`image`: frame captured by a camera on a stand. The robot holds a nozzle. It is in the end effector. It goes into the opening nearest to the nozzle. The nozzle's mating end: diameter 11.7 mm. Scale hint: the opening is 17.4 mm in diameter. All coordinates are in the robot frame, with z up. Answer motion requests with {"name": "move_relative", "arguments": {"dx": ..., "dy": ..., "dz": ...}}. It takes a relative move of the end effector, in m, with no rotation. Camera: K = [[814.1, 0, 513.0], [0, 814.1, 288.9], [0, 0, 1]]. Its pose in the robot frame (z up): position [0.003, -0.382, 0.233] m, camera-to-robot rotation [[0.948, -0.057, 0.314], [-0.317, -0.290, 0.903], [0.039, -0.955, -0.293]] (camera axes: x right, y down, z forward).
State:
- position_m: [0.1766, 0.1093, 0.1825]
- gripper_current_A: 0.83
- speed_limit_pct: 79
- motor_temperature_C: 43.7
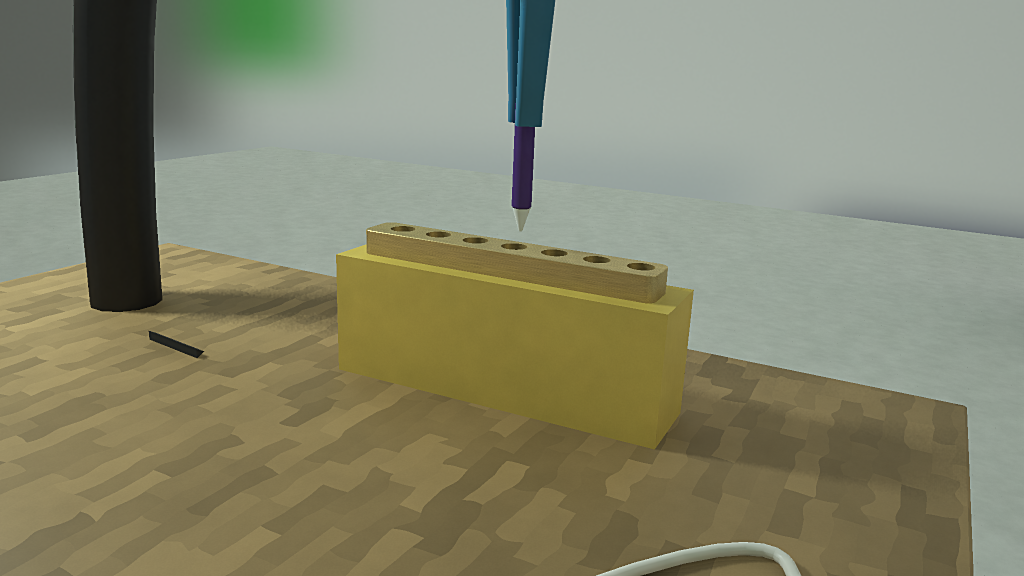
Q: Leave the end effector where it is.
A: {"name": "move_relative", "arguments": {"dx": 0.0000, "dy": 0.0000, "dz": 0.0000}}
